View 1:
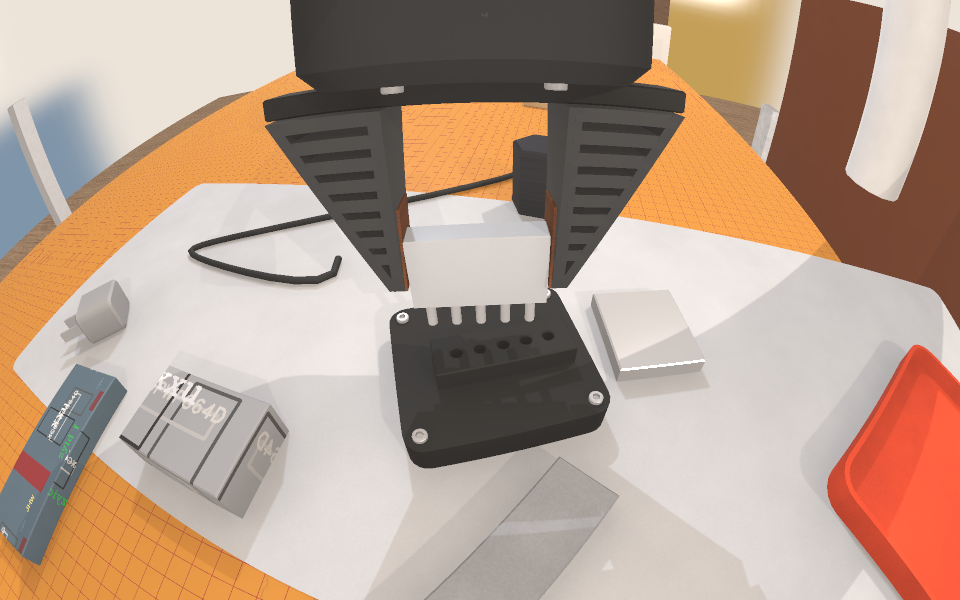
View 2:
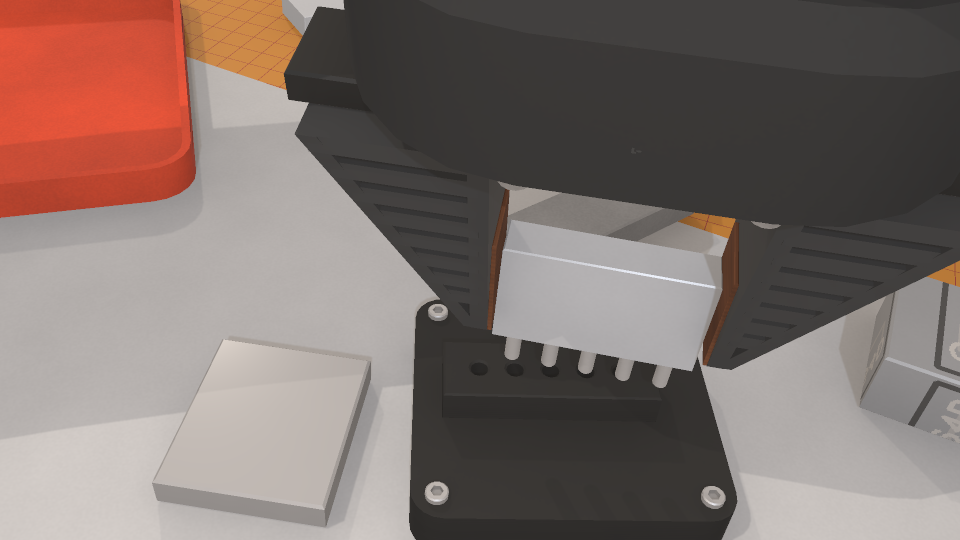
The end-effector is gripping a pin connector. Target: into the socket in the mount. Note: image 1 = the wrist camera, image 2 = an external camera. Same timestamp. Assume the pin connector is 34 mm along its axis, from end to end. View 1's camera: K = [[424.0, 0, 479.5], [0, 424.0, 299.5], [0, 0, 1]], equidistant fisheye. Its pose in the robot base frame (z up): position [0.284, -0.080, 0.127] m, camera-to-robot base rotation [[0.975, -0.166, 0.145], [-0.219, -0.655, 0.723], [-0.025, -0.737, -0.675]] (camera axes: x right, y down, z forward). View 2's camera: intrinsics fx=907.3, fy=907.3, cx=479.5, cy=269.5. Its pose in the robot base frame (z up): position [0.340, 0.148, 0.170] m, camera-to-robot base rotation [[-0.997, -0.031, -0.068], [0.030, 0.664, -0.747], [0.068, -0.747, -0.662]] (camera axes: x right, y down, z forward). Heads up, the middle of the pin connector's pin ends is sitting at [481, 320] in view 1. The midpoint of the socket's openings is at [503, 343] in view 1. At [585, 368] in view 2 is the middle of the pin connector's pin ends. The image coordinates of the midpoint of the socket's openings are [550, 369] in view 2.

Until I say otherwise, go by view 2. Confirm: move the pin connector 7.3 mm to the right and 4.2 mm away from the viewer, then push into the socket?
Not yet. That move goes the wrong way. Tilt the pin connector's tail end 3 deg away from the viewer, pivoting on its bottom. Twist it 12 deg anticlockwise, as seen from its tail end. Shift the pin connector 7.3 mm to the left and 4.2 mm away from the viewer. Then push it straight in.
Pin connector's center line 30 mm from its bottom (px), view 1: [476, 243]
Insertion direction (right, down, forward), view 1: [0.03, 0.74, 0.68]
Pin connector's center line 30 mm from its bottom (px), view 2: [609, 268]
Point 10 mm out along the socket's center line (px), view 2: [556, 338]
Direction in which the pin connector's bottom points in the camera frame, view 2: [-0.08, 0.71, 0.70]
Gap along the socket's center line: 7.0 mm
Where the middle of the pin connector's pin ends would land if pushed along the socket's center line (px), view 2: [580, 389]
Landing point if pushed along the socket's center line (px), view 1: [481, 334]
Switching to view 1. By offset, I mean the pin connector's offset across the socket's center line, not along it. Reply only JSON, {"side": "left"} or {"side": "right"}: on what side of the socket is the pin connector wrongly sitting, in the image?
{"side": "left"}
